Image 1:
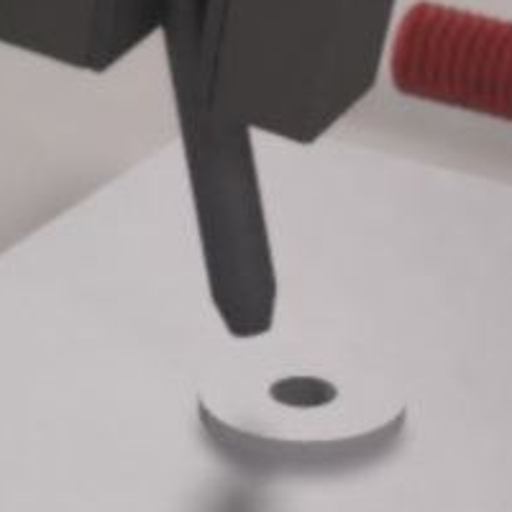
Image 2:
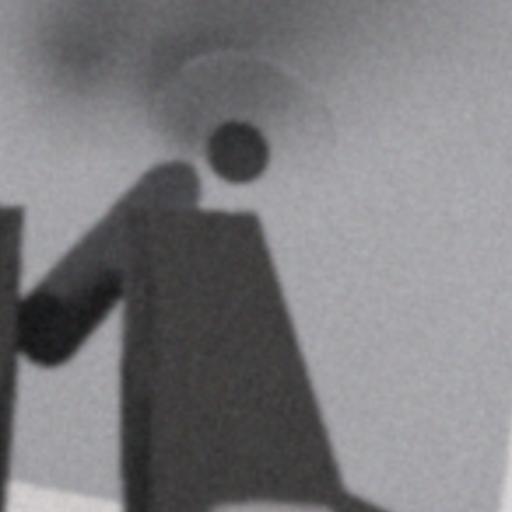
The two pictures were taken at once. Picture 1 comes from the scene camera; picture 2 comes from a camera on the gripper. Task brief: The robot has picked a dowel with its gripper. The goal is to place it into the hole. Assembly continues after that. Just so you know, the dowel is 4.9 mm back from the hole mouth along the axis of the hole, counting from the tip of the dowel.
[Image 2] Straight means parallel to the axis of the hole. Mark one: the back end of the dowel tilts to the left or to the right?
left
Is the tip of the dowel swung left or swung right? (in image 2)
It's swung right.
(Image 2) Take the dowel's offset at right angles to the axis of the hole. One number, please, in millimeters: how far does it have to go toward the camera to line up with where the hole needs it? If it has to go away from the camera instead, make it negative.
+1.7 mm
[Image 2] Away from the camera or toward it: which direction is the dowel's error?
Away from the camera.
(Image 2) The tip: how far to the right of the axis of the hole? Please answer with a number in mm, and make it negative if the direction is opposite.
-3.9
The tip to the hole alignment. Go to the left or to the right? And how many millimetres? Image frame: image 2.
right, 3.9 mm
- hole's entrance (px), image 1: (303, 391)
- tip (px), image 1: (250, 329)
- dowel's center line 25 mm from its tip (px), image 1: (196, 25)
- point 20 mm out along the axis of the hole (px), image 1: (311, 158)
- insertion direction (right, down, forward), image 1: [-0.06, 0.92, 0.39]
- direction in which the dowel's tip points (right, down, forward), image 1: [0.14, 0.94, 0.32]
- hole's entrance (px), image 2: (237, 152)
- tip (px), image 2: (181, 180)
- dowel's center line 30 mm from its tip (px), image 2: (47, 327)
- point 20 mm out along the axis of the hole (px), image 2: (218, 246)
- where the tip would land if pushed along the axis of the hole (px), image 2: (187, 159)
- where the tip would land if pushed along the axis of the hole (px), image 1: (249, 385)
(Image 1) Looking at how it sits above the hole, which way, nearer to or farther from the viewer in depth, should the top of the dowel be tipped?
Toward the viewer
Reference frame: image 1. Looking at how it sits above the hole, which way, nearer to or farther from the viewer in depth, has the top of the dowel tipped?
Away from the viewer
